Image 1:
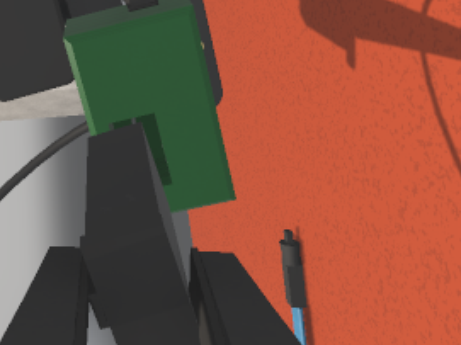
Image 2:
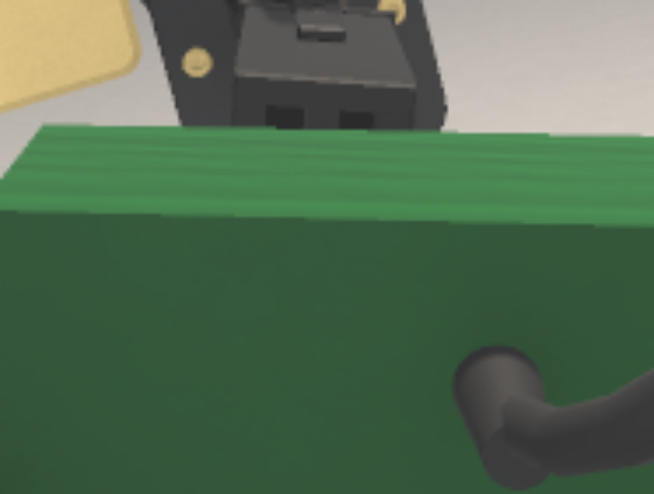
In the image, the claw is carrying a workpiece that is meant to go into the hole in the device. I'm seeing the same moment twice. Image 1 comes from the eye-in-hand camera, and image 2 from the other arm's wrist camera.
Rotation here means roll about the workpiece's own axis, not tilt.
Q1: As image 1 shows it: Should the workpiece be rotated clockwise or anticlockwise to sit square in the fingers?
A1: clockwise

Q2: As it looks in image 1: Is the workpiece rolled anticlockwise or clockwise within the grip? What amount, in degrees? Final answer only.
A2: 18.3° anticlockwise

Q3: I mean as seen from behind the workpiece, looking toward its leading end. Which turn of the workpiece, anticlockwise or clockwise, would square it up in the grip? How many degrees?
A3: 18.3° clockwise

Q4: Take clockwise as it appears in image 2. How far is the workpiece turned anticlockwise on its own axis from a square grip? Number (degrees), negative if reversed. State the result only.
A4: -18.3

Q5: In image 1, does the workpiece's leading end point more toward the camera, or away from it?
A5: away
